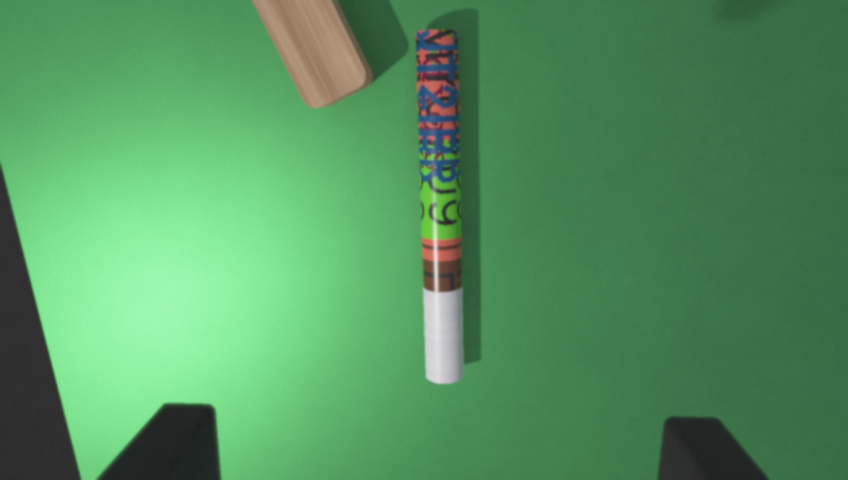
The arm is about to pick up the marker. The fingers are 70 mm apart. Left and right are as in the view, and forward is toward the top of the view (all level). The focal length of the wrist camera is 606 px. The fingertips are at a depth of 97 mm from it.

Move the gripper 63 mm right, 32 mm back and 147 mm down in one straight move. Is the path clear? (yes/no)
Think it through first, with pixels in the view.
Path of the gripper's tip: (436, 459) to (595, 316)
Height above the table: 161 mm to 14 mm
Nothing is in the way.
Answer: yes

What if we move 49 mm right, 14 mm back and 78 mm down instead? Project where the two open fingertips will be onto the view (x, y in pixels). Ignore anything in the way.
(489, 342) and (733, 348)
